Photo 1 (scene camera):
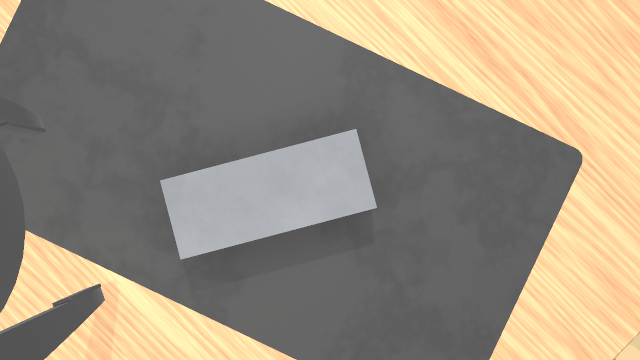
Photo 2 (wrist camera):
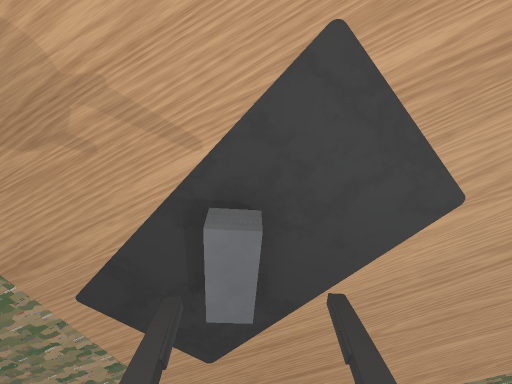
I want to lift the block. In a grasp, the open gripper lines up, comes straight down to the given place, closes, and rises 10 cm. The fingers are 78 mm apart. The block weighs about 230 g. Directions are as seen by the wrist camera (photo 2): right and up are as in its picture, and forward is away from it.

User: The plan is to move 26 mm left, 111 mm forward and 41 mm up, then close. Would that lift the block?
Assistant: No.

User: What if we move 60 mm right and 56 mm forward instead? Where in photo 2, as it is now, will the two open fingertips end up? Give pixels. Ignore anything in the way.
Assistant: [282, 268] and [383, 266]

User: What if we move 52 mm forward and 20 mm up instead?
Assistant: [203, 243] and [307, 241]
